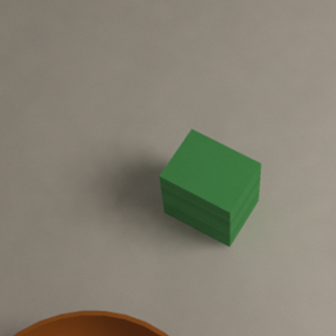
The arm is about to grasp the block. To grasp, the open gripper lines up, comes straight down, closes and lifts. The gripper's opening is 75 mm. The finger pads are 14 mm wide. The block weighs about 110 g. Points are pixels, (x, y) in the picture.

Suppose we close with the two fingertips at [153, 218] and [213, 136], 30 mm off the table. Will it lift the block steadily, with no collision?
Yes.
